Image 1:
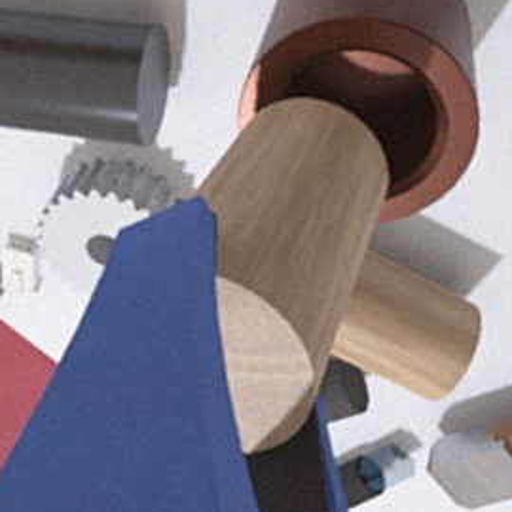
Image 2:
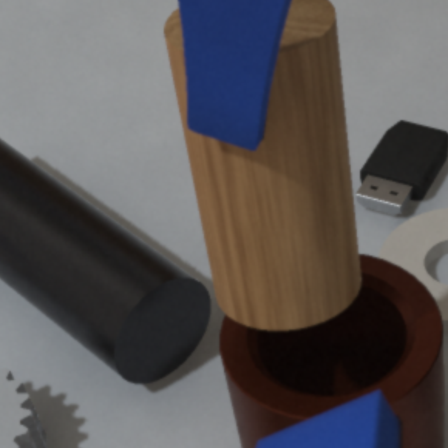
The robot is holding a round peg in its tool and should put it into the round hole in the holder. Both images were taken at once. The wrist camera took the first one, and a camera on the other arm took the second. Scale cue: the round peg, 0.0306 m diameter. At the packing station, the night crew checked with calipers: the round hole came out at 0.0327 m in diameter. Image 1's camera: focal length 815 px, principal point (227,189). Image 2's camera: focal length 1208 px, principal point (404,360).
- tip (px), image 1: (308,172)
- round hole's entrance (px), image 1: (355,129)
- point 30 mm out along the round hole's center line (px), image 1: (342,219)
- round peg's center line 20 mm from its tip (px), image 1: (280,223)
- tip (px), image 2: (288,284)
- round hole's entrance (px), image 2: (331,330)
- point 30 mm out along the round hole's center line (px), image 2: (319,230)
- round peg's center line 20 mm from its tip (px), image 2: (276,204)
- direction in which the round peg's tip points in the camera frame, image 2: [0.05, 0.76, 0.65]
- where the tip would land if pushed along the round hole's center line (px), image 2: (294,322)
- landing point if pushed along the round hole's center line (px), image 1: (315,140)

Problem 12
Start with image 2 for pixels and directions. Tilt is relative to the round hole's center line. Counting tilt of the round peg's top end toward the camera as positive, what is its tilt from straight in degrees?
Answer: -10°

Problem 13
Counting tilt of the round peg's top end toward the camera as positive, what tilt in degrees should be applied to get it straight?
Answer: 10°

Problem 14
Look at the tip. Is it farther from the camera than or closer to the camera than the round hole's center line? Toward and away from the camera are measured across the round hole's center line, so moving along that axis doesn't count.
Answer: farther

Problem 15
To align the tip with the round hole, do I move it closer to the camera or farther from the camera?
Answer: closer
